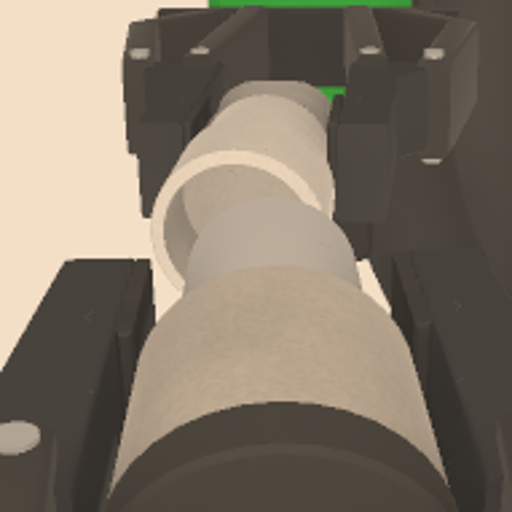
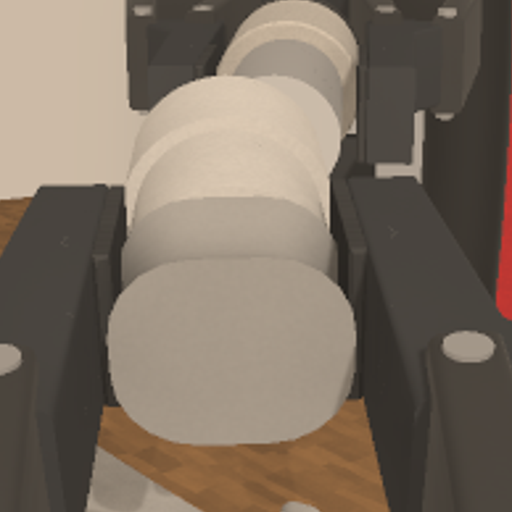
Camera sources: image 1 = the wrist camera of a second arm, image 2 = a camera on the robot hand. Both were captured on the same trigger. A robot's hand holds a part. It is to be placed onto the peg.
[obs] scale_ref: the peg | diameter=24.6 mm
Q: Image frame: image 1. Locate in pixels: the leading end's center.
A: (237, 236)

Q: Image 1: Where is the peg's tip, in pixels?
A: (272, 278)

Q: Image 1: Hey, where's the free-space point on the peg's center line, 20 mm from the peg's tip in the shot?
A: (270, 230)

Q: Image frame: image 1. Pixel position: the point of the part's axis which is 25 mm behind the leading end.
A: (256, 185)

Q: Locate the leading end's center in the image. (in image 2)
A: (226, 166)

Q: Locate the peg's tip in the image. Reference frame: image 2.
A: (275, 139)

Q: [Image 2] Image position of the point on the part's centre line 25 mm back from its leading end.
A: (228, 229)

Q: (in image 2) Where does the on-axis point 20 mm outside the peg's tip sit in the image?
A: (266, 173)

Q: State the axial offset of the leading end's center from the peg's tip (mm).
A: 28.0

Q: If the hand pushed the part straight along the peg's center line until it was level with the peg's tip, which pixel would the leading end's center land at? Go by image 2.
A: (244, 118)

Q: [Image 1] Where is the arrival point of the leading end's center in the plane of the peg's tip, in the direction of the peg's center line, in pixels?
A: (234, 304)

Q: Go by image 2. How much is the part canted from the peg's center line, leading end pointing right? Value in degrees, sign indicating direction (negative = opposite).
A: -8

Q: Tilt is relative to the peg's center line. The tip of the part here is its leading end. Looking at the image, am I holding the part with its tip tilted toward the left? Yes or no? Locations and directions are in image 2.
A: Yes

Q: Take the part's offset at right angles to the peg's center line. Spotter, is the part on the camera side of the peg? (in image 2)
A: Yes
